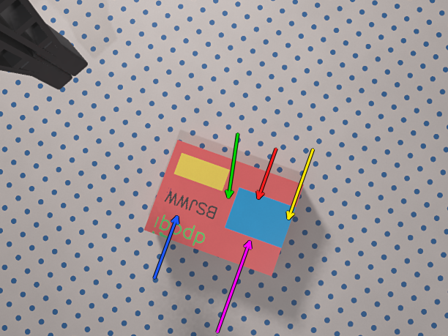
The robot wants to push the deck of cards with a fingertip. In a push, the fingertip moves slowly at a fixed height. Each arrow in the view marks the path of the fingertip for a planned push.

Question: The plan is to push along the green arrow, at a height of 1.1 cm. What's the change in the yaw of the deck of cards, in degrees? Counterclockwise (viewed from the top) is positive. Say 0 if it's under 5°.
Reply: 0

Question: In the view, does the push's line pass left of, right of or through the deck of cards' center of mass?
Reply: Through it

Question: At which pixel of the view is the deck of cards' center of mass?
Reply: (226, 206)

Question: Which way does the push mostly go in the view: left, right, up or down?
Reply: down

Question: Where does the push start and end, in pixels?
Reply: From (237, 134) to (228, 197)
